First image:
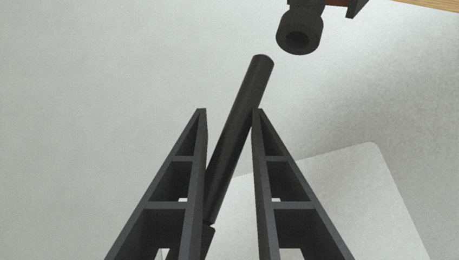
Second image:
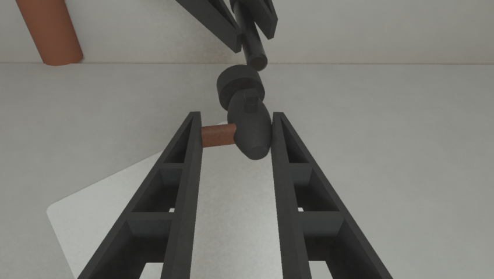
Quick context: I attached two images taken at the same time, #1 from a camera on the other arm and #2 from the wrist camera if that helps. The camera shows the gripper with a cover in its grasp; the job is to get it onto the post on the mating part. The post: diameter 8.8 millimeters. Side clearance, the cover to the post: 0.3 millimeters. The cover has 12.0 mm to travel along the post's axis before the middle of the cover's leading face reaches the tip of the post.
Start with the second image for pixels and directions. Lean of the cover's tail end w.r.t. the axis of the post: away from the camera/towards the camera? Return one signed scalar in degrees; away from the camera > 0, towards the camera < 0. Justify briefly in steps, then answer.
If it were straight, the cover would be seen about 34° from end-on
It's seen about 38° from end-on
Its tail end leans 38 - 34 = 4° away from the camera, so its leading end points towards the camera
Answer: 4

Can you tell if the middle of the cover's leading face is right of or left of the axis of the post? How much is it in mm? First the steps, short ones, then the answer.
Leading end at x=238, y=83, post at x=257, y=64
Gap along the axis ≈ 12.0 mm
Pushed straight on, it lands at x=235, y=66
Its miss has a component of 22.3 px left
Scale that way ≈ 2.43 px/mm
Offset = 22.3 / 2.43 = 9.2 mm
Answer: Left, 9.2 mm

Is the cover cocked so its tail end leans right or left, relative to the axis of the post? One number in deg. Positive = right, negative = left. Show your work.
Leading end at x=238, y=83
30 mm back along its center line: x=254, y=140
If it were straight, that would be at x=248, y=136
The difference has a component of 4.3 px right
At about 3.18 px/mm, that's 4.3 / 3.18 = 1.4 mm
Its tail end leans asin(1.4 / 30) = 3° that way, so its leading end points left
Answer: 3

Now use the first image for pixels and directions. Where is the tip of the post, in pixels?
x=264, y=59

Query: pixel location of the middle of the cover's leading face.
x=297, y=40

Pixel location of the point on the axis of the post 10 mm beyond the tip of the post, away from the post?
x=272, y=38

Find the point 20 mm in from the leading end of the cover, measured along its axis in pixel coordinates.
x=307, y=4

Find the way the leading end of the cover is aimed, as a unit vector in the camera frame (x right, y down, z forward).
[-0.31, 0.87, -0.40]

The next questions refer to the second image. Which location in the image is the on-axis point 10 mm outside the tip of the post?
x=261, y=77

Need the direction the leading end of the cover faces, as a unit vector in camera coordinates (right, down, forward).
[-0.19, -0.73, 0.65]

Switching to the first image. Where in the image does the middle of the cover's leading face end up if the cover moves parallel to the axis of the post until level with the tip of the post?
x=287, y=65
